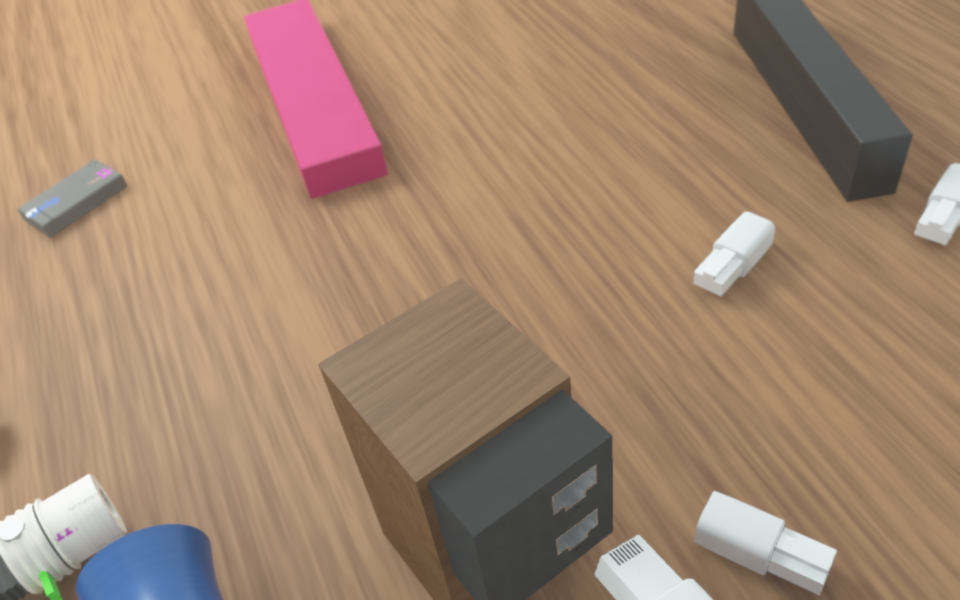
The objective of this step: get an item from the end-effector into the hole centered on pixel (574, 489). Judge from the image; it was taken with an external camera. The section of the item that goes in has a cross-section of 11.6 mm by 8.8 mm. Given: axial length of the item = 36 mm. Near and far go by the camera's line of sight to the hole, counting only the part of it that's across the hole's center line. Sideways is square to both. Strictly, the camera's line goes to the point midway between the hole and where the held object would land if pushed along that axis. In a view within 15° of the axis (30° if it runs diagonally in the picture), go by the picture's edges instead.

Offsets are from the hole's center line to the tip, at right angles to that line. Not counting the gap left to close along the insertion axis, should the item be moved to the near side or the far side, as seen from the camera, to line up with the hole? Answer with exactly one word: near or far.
near
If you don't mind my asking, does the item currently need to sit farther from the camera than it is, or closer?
closer
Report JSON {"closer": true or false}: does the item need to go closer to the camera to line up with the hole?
{"closer": true}
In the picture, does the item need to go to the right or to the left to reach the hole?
It needs to go to the right.
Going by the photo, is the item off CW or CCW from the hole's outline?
It's off 16° CW.
